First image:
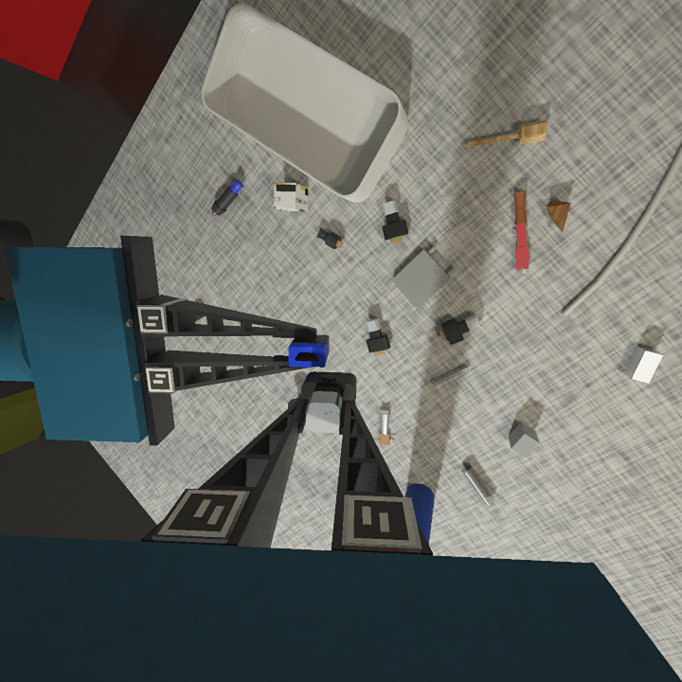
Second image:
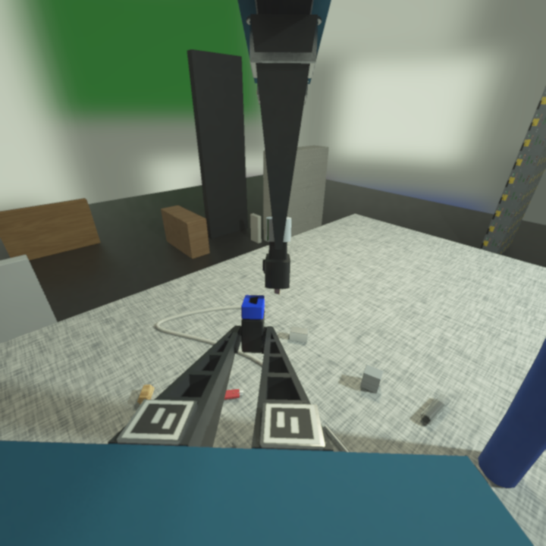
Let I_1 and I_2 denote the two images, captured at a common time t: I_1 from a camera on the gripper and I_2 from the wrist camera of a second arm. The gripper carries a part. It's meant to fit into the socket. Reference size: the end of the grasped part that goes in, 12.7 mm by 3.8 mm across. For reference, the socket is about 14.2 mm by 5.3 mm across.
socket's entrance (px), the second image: (253, 300)
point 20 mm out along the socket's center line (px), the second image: (253, 267)
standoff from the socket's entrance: 1.1 mm
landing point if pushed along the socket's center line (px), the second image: (276, 293)
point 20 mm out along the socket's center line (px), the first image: (301, 368)
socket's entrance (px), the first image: (306, 356)
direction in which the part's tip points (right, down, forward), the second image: [-0.02, 0.97, 0.26]
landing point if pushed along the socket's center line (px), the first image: (332, 380)
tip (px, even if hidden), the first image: (332, 380)
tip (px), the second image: (277, 291)
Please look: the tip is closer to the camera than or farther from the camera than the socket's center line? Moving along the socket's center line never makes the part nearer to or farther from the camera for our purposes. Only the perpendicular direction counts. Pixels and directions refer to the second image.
farther
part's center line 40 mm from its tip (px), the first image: (324, 411)
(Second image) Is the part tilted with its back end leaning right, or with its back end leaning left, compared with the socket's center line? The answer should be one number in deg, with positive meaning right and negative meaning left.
0
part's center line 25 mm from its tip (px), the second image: (277, 253)
